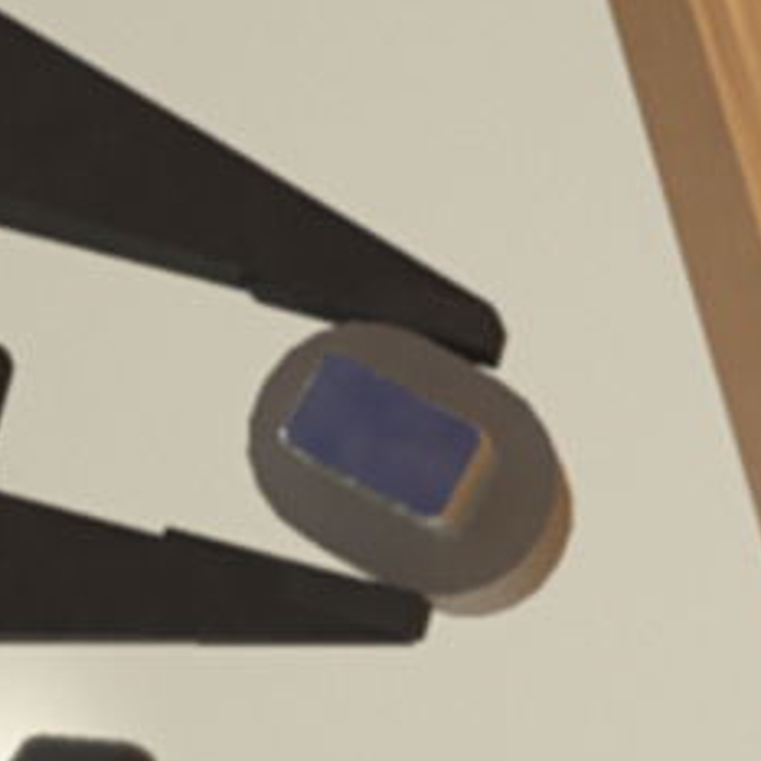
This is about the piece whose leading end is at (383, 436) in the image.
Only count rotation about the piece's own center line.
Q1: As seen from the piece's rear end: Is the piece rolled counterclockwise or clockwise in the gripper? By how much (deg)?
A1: counterclockwise, 13°

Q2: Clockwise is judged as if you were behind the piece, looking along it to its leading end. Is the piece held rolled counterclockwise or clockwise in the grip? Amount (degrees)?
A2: counterclockwise, 13°

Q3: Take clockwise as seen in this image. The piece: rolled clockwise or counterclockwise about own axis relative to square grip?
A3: clockwise
